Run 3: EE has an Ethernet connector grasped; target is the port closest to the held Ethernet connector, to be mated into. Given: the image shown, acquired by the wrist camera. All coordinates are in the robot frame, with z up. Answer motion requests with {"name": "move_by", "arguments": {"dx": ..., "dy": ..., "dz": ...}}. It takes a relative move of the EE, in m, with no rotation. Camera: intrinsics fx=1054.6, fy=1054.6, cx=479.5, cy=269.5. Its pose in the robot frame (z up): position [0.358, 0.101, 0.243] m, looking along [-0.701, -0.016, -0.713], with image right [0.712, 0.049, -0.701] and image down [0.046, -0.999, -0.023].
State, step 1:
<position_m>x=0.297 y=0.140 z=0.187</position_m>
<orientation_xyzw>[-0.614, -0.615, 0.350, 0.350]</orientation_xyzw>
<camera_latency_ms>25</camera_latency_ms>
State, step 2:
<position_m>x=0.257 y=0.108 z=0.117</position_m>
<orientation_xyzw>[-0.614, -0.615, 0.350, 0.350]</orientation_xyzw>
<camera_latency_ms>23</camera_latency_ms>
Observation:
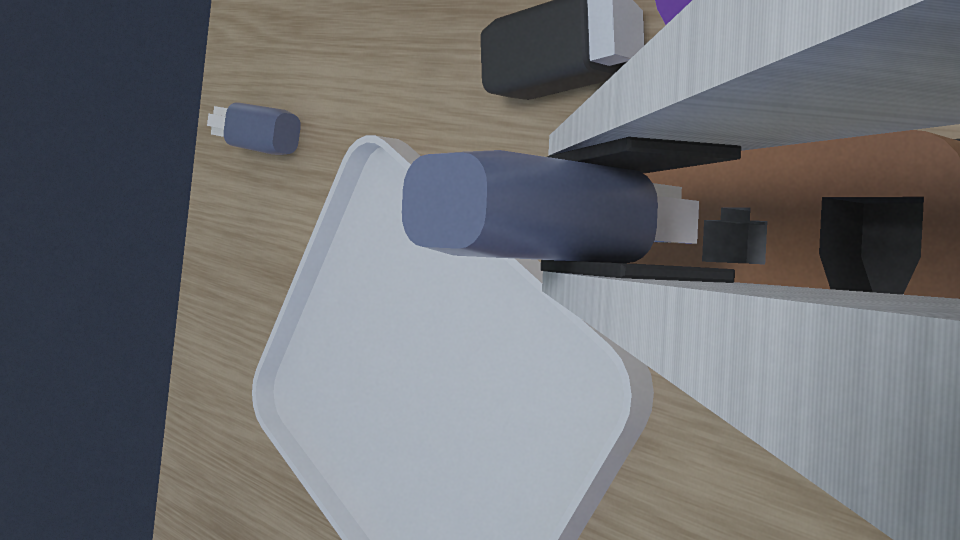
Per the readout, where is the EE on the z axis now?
0.117 m

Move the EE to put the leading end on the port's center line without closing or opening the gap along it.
{"name": "move_by", "arguments": {"dx": 0.001, "dy": -0.002, "dz": 0.000}}

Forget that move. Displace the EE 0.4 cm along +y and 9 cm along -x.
{"name": "move_by", "arguments": {"dx": -0.090, "dy": 0.004, "dz": 0.000}}
